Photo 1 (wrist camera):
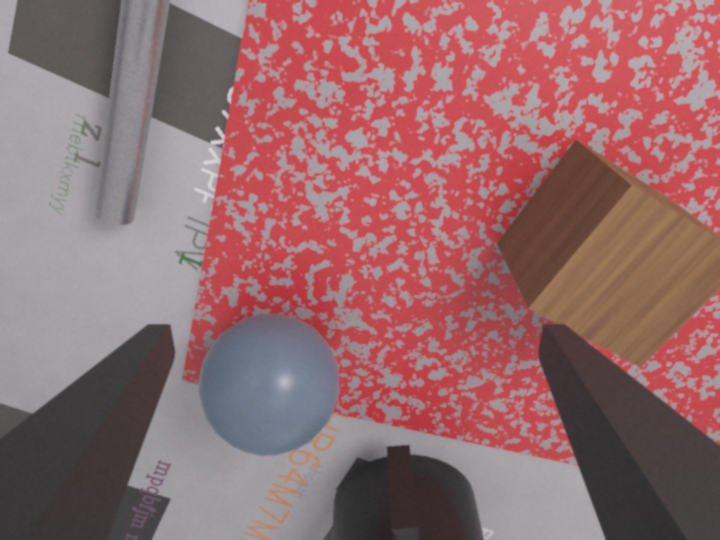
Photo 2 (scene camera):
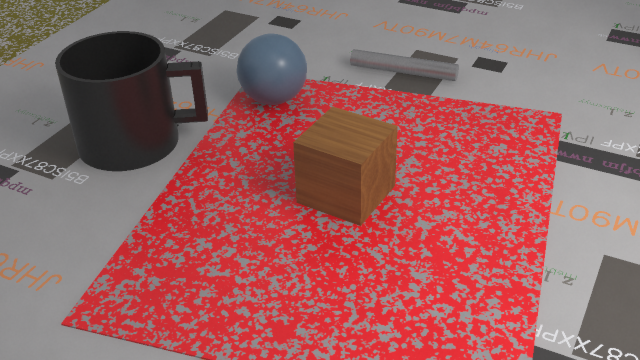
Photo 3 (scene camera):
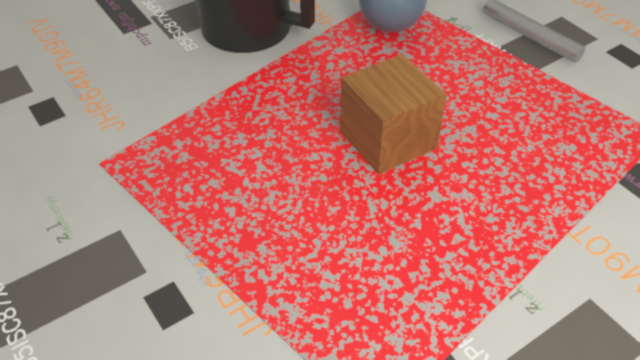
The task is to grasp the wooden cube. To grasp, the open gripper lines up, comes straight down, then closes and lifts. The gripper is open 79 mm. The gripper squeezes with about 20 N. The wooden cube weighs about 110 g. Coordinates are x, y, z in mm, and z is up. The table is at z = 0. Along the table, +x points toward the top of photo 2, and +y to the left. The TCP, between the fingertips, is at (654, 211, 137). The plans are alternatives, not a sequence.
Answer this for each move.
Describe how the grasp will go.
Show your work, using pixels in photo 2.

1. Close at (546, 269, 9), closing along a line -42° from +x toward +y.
Open fingertips: (282, 215) and (351, 167)
Their height above the table: 9 mm
Way in: a finger hits the wooden cube at (348, 115).
Answer: A finger hits the wooden cube on the way in.

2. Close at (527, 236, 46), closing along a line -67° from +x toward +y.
Open fingertips: (312, 178) and (411, 151)
Their height above the table: 46 mm
Way in: clear.
The fingers overlap it by 10 mm from their tips.
They meet a corner or a slope.
That's too steep for friction to hold.
Answer: It slips out as the fingers close.

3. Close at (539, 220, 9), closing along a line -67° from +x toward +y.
Open fingertips: (334, 208) and (428, 181)
Their height above the table: 9 mm
Way in: a finger hits the wooden cube at (332, 153).
Answer: A finger hits the wooden cube on the way in.

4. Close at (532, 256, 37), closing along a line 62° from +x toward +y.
Open fingertips: (288, 157) and (385, 185)
Their height above the table: 37 mm
Way in: clear.
The fingers overlap it by 19 mm from their tips.
Width at the pads: 55 mm
Once gripped, the pads press on it head-on.
Weight: about 110 g
Center of mass: (346, 164), 21 mm horizontally from the middle of where it's gripped
The pads can hold that.
Answer: It's held firmly, and lifts cleanly.

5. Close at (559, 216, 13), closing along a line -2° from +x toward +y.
Open fingertips: (389, 207) and (385, 146)
Their height above the table: 13 mm
Way in: clear.
The fingers overlap it by 44 mm from their tips.
They meet a corner or a slope.
That's too steep for friction to hold.
Answer: It slips out as the fingers close.

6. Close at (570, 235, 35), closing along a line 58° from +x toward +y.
Open fingertips: (318, 129) and (407, 158)
Their height above the table: 35 mm
Way in: clear.
The fingers overlap it by 21 mm from their tips.
Width at the pads: 55 mm
Once gripped, the pads press on it head-on.
Weight: about 110 g
Center of mass: (346, 164), 22 mm horizontally from the middle of where it's gripped
The pads can hold that.
Answer: It's held firmly, and lifts cleanly.
